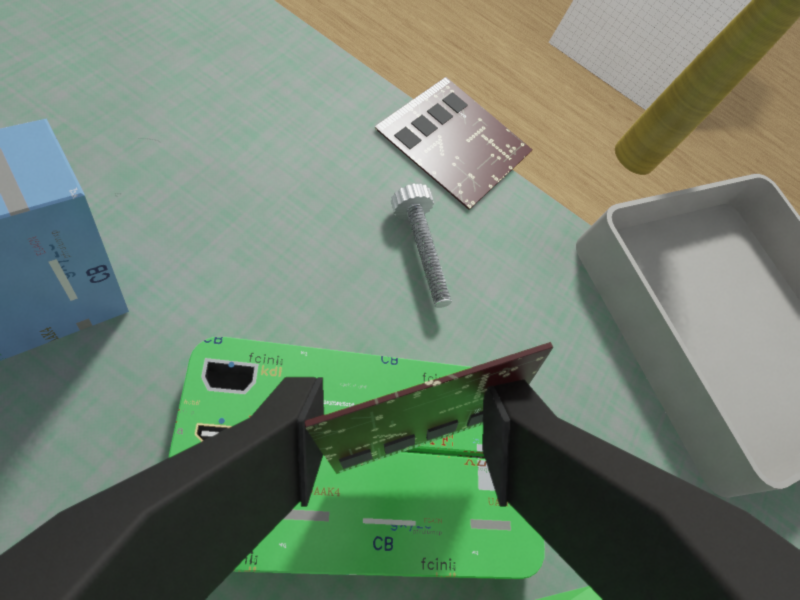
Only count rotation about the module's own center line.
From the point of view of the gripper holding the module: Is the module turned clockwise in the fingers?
no
